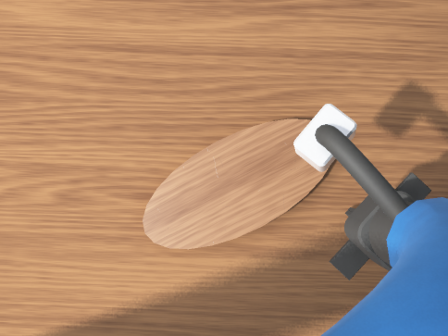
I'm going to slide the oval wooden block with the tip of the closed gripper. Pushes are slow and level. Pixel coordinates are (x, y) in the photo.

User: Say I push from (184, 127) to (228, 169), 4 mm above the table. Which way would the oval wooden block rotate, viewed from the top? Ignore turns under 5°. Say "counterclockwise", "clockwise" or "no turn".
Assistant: no turn
